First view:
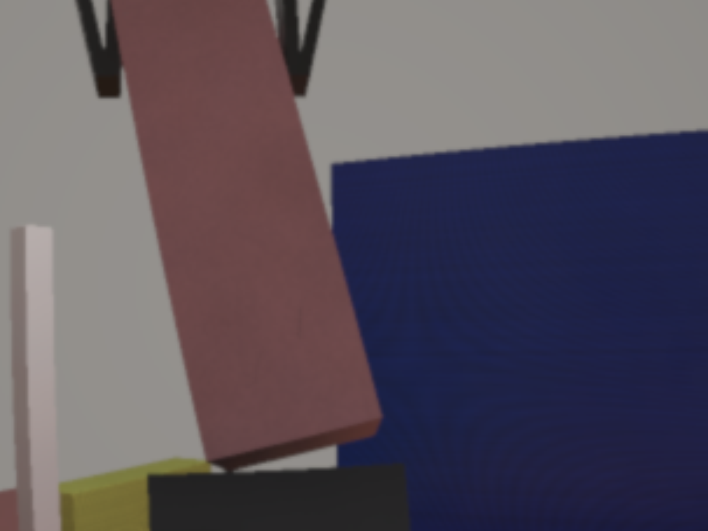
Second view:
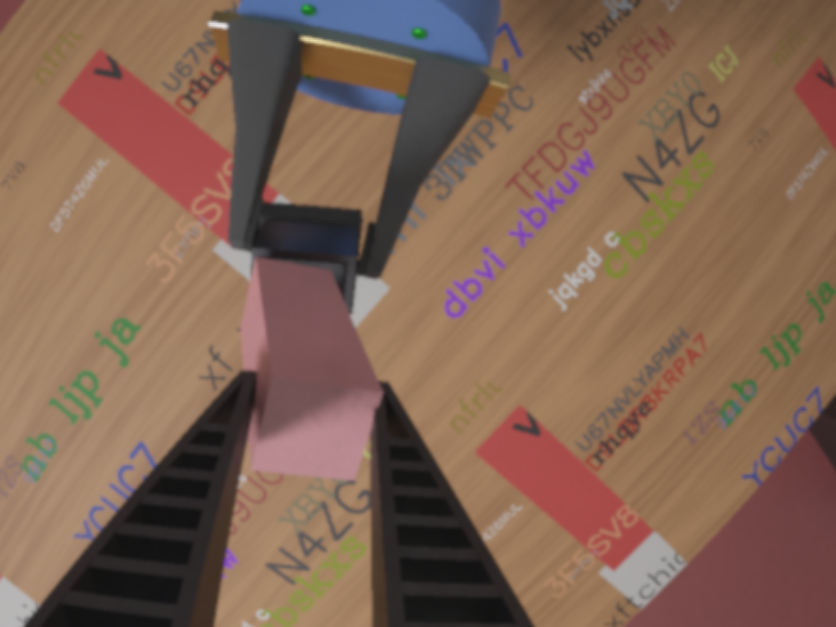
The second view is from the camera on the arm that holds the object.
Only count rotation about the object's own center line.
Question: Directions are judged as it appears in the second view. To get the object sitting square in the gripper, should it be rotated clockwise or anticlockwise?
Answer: Anticlockwise
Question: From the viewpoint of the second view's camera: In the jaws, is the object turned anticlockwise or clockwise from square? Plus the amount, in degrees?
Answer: Clockwise, 10°
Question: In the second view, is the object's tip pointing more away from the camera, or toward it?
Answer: Away
